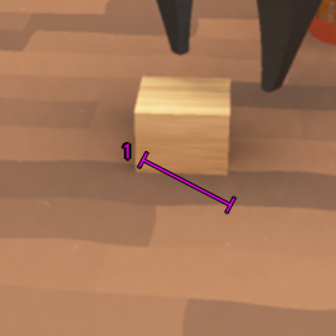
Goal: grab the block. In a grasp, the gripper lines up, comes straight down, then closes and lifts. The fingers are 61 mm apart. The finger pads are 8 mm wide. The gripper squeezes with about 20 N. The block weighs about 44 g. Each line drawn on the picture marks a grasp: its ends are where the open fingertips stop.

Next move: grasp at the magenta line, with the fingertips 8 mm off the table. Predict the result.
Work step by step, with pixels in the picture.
Open fingertips: [143, 159] and [230, 205]
Way in: a finger hits the block at [134, 113].
Answer: A finger hits the block on the way in.
